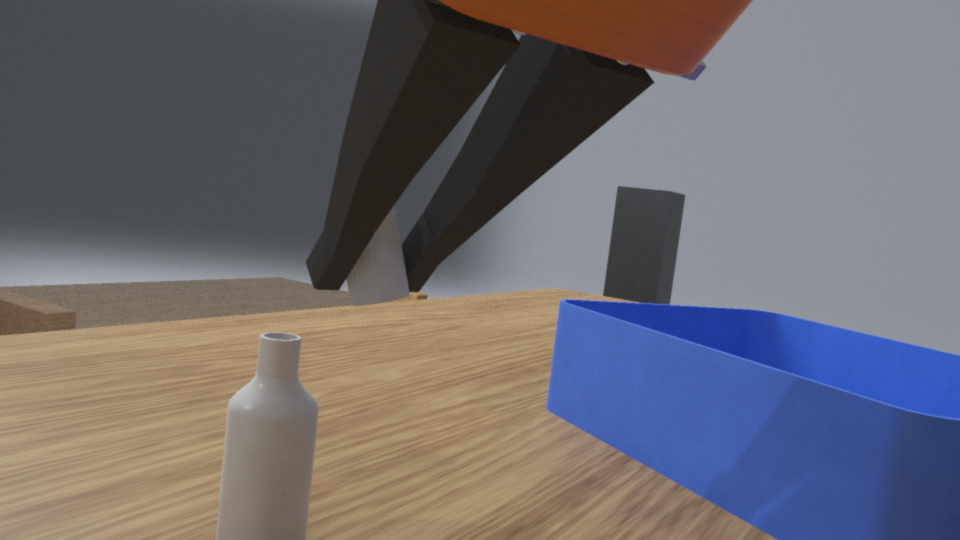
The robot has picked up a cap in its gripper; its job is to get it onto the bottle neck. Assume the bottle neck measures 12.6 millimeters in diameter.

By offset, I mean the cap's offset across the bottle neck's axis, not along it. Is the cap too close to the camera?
No.

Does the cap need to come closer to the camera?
Yes.

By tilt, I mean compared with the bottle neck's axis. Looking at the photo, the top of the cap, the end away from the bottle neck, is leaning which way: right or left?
left

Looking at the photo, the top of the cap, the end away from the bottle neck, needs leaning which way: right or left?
right

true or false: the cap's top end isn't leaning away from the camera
false

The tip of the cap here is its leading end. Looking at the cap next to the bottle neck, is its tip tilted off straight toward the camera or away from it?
Its tip is tilted off toward the camera.

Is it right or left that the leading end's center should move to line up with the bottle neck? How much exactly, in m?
left, 0.0301 m

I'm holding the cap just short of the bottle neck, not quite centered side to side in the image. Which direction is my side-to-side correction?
Leftward.

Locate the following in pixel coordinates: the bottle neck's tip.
(280, 336)

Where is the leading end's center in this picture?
(380, 300)

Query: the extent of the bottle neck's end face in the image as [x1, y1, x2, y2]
[260, 332, 301, 340]

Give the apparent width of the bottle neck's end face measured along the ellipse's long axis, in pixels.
42 px

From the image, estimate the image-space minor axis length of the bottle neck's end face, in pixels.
8 px

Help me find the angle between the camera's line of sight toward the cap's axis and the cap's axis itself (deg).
84 degrees

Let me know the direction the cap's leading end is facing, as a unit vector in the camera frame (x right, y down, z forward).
[0.16, 0.98, 0.08]

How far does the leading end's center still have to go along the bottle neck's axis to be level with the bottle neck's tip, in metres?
0.0120 m

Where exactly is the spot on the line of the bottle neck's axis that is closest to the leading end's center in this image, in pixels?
(284, 298)

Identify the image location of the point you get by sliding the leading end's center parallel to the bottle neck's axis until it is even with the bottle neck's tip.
(376, 335)
